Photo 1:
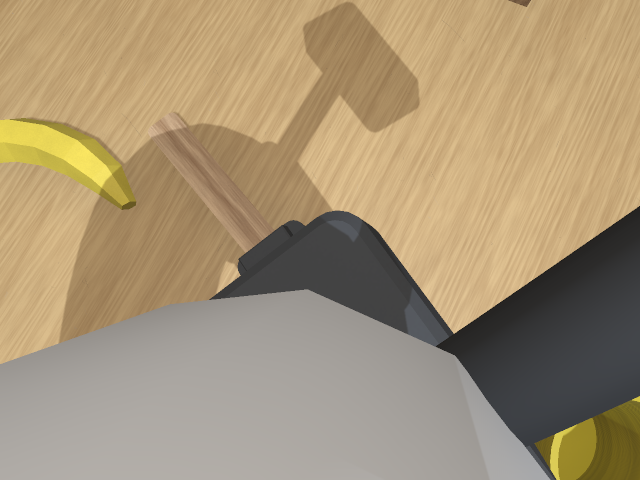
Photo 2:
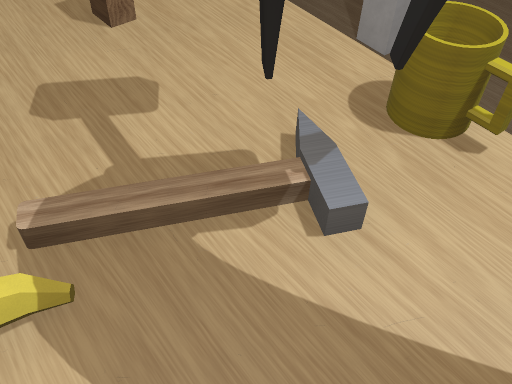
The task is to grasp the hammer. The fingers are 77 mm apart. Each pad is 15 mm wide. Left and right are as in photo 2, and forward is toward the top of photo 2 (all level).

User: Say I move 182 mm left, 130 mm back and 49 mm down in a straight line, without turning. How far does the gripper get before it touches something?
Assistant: All the way
